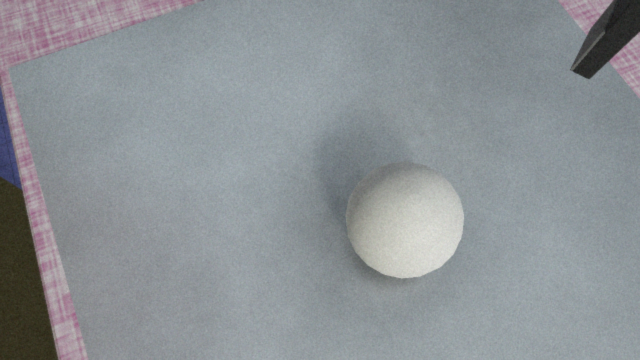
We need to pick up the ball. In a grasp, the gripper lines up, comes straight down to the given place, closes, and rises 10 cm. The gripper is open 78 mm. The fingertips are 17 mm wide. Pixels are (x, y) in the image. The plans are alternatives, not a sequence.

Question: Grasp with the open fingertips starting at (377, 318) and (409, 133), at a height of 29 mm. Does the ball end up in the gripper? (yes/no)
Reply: yes

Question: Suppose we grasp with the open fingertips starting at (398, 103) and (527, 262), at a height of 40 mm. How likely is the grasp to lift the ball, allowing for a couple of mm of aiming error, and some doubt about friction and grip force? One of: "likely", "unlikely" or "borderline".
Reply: unlikely

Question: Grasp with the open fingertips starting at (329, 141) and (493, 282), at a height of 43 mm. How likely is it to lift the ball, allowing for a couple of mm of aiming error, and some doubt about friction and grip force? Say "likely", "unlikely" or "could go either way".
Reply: unlikely

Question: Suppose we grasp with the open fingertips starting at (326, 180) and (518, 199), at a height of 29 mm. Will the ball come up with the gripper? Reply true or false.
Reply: true

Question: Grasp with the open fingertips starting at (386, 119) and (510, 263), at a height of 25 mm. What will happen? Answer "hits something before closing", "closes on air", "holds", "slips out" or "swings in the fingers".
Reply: slips out

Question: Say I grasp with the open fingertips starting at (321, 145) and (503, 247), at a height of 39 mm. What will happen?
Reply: It slips out of the fingers as they lift.

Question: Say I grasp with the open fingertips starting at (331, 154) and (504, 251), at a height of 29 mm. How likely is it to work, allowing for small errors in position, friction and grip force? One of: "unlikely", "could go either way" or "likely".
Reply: could go either way
